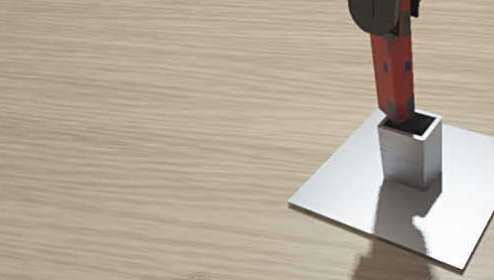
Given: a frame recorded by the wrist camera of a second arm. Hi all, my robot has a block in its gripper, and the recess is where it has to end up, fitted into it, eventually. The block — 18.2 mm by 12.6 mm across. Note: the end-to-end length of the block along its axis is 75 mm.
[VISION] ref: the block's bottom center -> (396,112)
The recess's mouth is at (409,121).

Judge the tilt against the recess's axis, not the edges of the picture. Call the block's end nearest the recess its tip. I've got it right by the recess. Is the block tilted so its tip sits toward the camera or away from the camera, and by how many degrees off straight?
Tip away from the camera, 5°

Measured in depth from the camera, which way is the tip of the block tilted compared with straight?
Away from the camera
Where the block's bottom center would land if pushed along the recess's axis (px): (396,114)

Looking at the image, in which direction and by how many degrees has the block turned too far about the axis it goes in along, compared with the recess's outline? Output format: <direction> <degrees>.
clockwise 26

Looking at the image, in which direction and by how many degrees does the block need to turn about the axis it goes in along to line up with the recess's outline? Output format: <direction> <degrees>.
counterclockwise 26
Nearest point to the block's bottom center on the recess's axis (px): (409,119)
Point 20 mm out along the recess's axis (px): (407,91)

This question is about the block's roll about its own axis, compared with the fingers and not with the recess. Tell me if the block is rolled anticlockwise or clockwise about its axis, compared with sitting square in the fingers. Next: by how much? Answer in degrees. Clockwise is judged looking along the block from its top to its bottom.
Clockwise, 26 degrees
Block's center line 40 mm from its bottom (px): (391,52)
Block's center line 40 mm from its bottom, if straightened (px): (391,49)
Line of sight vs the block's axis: 50 degrees
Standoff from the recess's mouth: 1 mm

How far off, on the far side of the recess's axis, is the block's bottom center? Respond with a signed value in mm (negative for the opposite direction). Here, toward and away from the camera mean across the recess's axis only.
7

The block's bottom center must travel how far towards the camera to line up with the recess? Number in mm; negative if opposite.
7
